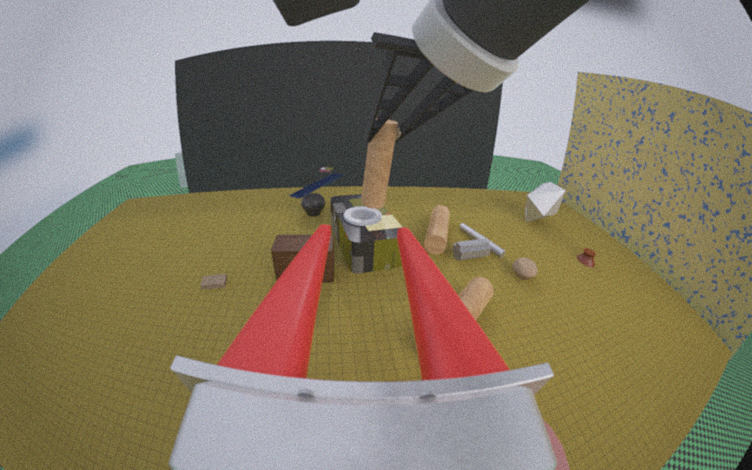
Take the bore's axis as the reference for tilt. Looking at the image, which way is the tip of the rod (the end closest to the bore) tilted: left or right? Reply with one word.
left

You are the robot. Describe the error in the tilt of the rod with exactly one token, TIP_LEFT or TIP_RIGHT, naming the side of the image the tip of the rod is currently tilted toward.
TIP_LEFT

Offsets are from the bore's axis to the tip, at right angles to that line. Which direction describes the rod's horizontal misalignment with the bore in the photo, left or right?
Right

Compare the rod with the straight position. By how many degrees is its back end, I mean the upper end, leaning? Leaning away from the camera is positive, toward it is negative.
-3°
